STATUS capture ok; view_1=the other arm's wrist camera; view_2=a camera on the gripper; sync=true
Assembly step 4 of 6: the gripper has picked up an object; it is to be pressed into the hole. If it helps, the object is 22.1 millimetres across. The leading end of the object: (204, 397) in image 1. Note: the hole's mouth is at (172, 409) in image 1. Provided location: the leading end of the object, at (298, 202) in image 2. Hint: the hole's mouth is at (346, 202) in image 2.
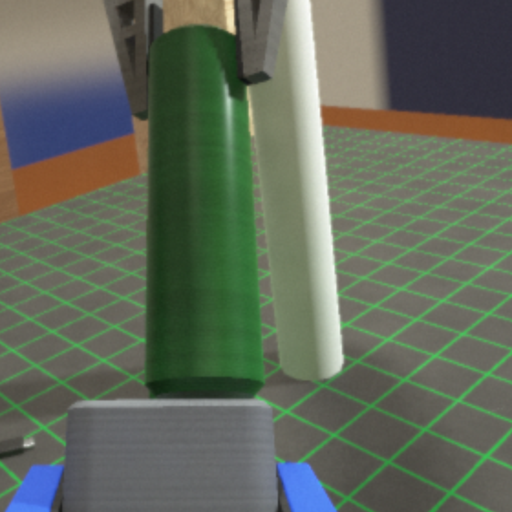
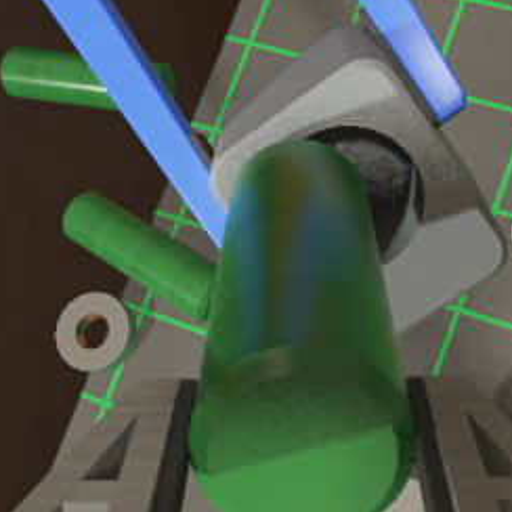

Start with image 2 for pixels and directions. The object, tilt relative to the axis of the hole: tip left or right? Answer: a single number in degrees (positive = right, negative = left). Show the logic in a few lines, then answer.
Tip at (298, 202)
50 mm back along its center line: (300, 337)
If it were straight, that would be at (299, 334)
The difference has a component of 1.1 px right
At about 8.5 px/mm, that's 1.1 / 8.5 = 0.1 mm
Its tail end leans asin(0.1 / 50) = 0° that way
Final answer: 0
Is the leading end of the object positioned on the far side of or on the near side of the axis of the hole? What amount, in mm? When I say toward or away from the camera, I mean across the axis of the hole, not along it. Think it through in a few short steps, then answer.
Image 2: tip at (298, 202), hole at (346, 202)
Image 1: tip at (204, 397), hole at (172, 409)
Let g be the gap along the axis, d the offset away from image 2's camera, and s the offset to the right in image 2
s ≈ -7.7 mm
In image 2 it looks -1.2 mm out along the axis: 0.31 g + 0.95 d + 0.07 s = -1.2
In image 1 it looks 2.1 mm out along the axis: 1.0 g - 0.08 d - 0.05 s = 2.1
Solving: g = 1.6 mm, d = -1.2 mm
Final answer: 1.2 mm to the near side
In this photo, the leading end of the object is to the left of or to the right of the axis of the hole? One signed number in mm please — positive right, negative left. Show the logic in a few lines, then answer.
Tip at (298, 202), hole at (346, 202)
Gap along the axis ≈ 1.7 mm
Pushed straight in, it lands at (298, 199)
Its miss has a component of 47.4 px left
Scale that way ≈ 6.13 px/mm
Offset = 47.4 / 6.13 = 7.7 mm
Final answer: -7.7
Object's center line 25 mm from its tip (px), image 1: (201, 262)
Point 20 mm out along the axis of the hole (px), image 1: (171, 302)
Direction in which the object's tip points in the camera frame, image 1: [0.00, 0.88, -0.47]
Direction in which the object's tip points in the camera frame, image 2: [0.00, -0.40, 0.92]
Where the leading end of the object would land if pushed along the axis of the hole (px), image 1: (205, 406)
